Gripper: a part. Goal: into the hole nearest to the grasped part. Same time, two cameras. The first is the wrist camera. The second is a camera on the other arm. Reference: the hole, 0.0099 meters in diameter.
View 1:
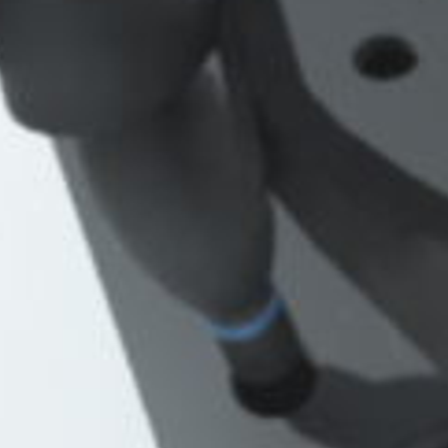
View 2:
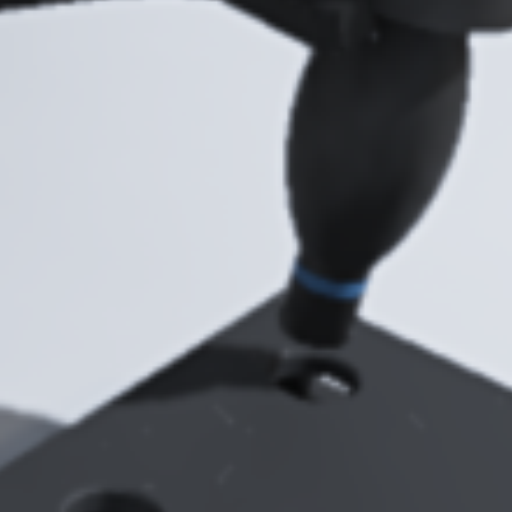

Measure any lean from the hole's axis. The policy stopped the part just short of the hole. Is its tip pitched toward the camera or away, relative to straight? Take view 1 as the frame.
Its tip is pitched toward the camera.
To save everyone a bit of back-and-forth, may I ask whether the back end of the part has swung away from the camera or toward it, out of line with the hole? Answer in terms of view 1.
Away
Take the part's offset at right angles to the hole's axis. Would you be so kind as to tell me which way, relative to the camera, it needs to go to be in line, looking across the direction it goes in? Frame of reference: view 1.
Away from the camera
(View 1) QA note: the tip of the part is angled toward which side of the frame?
Right
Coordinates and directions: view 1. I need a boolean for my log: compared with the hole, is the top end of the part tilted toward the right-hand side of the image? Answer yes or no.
no
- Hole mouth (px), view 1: (274,373)
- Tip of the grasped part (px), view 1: (264,349)
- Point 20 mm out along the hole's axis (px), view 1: (222,252)
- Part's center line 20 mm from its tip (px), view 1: (196,215)
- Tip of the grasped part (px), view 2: (313,328)
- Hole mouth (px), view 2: (314,376)
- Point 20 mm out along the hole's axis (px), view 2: (342,219)
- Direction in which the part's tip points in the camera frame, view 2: [-0.16, 0.83, 0.53]
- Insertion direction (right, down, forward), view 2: [-0.06, 0.86, 0.51]
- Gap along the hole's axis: 5.7 mm
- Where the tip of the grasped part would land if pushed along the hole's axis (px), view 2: (305,371)
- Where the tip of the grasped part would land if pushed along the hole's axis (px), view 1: (278,383)
